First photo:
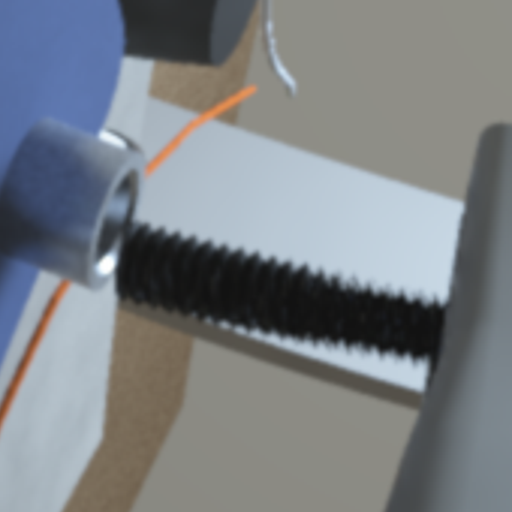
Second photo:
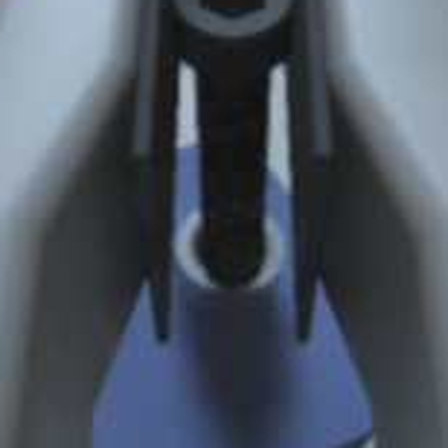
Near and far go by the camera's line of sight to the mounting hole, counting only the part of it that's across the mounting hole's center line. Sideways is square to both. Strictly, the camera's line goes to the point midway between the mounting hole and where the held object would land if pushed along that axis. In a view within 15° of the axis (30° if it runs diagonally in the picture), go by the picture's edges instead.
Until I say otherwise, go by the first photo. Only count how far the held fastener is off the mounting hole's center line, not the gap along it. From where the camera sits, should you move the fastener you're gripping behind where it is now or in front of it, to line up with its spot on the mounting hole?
Behind
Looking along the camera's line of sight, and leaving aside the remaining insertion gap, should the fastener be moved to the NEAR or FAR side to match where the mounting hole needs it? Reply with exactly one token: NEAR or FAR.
FAR
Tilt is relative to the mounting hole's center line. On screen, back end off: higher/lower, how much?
Higher, 5°
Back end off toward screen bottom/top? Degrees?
Toward screen top, 5°
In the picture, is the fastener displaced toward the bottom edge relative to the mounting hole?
Yes
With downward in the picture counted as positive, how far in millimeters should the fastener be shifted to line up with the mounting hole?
-2.3 mm
